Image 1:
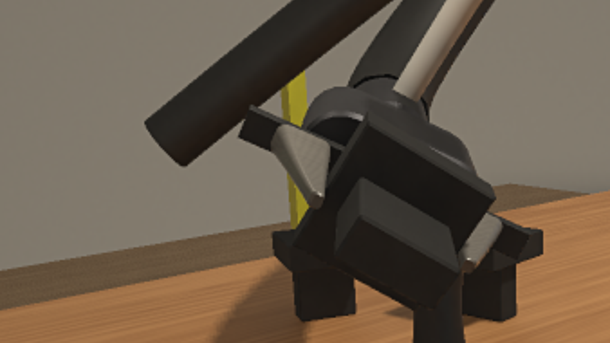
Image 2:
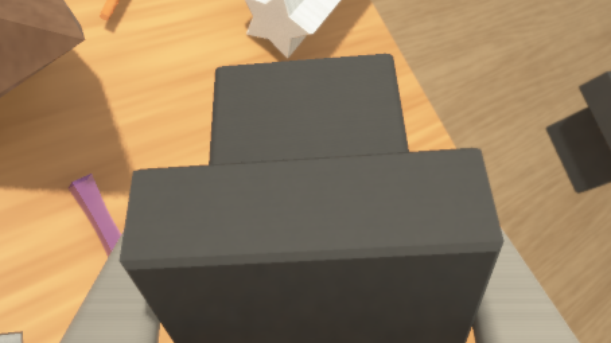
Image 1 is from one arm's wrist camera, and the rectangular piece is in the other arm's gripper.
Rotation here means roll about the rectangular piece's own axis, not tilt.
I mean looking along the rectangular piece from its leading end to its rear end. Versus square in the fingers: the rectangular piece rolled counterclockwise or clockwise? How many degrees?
Clockwise, 7 degrees

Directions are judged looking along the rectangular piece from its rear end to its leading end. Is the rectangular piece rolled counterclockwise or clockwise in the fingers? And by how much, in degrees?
Counterclockwise, 7 degrees

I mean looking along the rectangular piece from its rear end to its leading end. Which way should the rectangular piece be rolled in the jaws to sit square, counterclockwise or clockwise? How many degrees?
Clockwise, 7 degrees
